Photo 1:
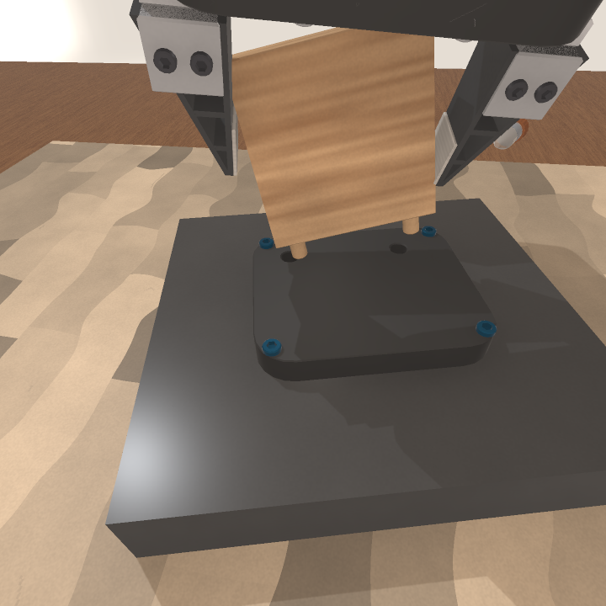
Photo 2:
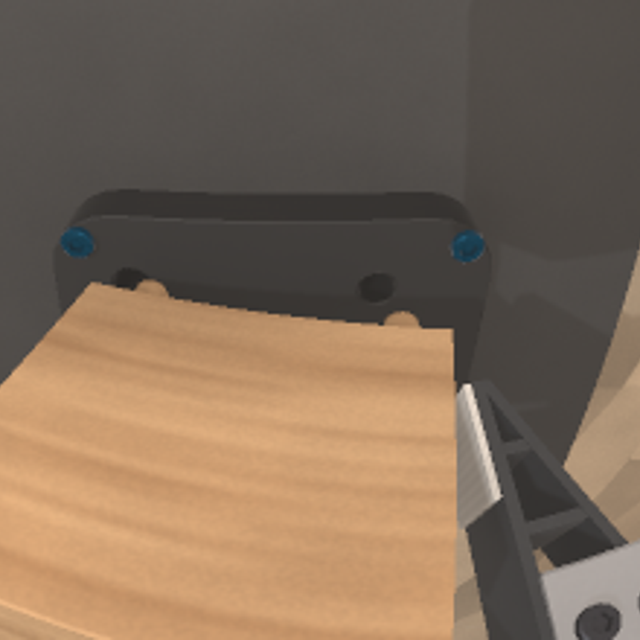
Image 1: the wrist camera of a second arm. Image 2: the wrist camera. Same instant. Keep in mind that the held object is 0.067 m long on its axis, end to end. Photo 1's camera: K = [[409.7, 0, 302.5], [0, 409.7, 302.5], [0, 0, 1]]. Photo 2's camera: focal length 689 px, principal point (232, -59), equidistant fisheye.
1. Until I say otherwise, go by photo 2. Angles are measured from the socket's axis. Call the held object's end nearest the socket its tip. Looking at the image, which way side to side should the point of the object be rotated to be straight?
Left
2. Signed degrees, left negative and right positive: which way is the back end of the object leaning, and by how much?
-10.4°
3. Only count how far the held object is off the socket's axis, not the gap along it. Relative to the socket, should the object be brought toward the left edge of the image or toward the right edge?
It should be brought toward the left edge.
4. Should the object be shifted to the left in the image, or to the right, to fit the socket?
It should be shifted to the left.
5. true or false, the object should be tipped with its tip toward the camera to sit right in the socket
true
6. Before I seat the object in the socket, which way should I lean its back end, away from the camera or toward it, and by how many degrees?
Away from the camera, by 4.0 degrees.
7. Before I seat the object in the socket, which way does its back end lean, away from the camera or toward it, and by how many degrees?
Toward the camera, by 4.0 degrees.
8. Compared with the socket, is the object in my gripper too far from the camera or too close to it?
It's too far from the camera.
